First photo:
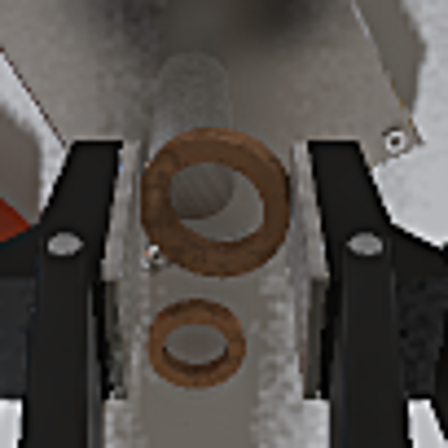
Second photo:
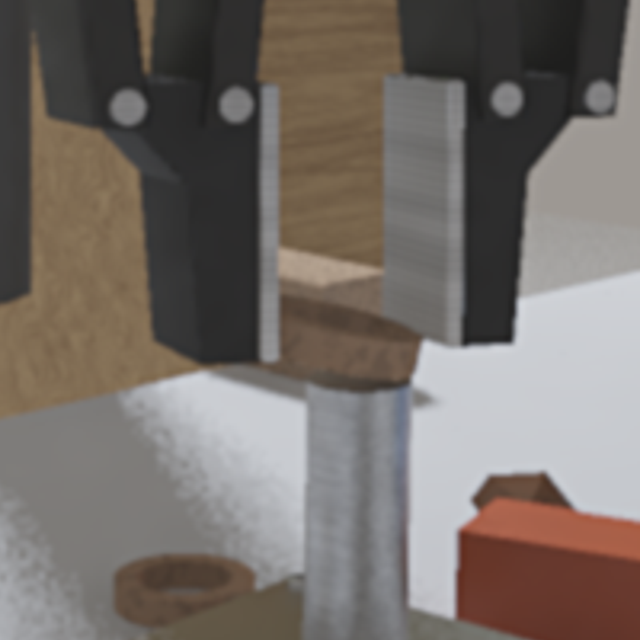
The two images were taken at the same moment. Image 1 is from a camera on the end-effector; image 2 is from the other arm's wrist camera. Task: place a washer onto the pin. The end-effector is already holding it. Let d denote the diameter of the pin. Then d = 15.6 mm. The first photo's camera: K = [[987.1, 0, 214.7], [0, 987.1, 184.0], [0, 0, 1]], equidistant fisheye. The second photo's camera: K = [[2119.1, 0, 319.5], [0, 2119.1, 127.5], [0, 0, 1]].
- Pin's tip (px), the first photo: x=191, y=181
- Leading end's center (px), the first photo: x=218, y=196
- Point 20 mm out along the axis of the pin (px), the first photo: x=190, y=239
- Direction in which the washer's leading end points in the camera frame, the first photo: [0.20, -0.43, 0.88]
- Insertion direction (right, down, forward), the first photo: [-0.02, -0.46, 0.89]
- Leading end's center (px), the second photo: x=327, y=354
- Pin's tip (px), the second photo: x=359, y=379
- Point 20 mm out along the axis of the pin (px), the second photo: x=361, y=244
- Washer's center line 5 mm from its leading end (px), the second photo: x=335, y=320
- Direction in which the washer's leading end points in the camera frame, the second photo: [-0.22, 0.97, 0.07]
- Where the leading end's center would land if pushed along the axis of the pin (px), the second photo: x=327, y=380
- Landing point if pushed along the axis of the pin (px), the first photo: x=218, y=185
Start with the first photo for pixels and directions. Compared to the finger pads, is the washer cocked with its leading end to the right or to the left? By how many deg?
Can't tell exactly from this view: probably between 0 degrees and 32 degrees right. A closer look or another angle would help.
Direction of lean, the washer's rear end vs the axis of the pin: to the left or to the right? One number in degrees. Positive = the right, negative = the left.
-13
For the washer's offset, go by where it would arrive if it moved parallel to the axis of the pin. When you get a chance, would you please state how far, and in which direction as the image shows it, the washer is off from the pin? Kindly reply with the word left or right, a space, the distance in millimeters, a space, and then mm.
right 4.8 mm
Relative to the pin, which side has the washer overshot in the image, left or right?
Right
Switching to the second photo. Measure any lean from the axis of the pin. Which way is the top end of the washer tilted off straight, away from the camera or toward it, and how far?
Away from the camera, 4 degrees
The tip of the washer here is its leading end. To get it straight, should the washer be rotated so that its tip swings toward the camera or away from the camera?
Away from the camera
